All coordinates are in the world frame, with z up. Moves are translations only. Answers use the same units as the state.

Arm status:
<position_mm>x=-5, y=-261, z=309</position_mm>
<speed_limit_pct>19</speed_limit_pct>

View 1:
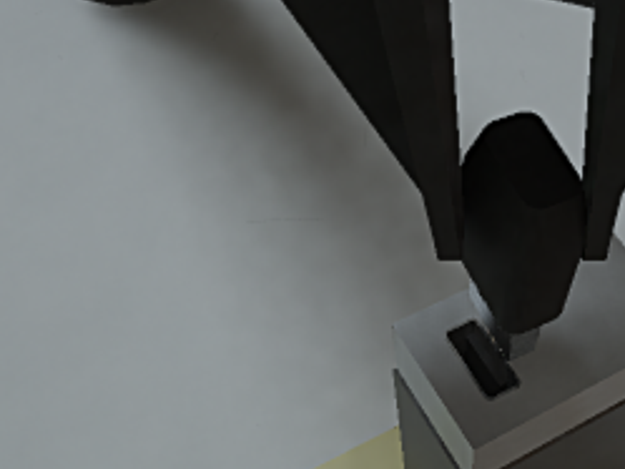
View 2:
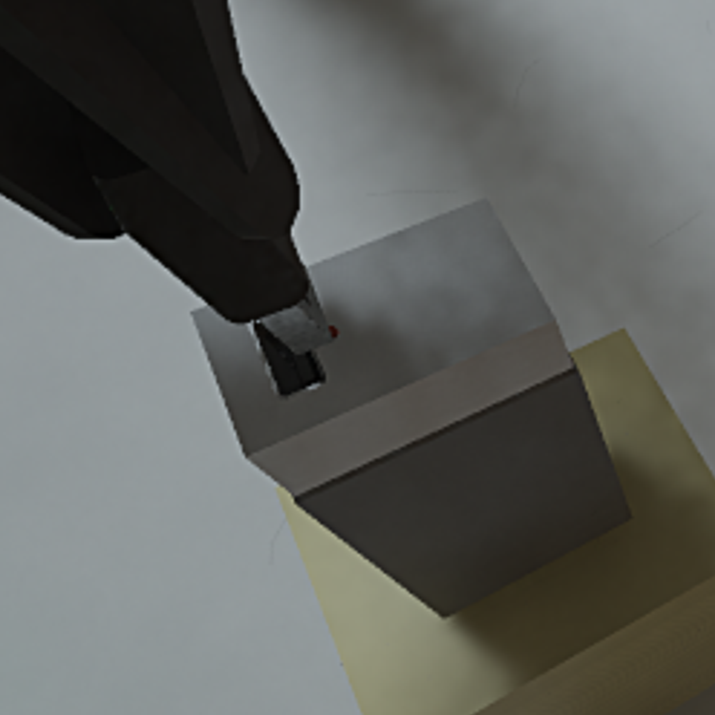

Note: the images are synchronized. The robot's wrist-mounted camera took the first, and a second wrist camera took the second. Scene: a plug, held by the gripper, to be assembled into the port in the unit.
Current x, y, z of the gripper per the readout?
x=-5, y=-261, z=309

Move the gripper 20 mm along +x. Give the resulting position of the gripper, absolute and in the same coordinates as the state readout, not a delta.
x=15, y=-261, z=309
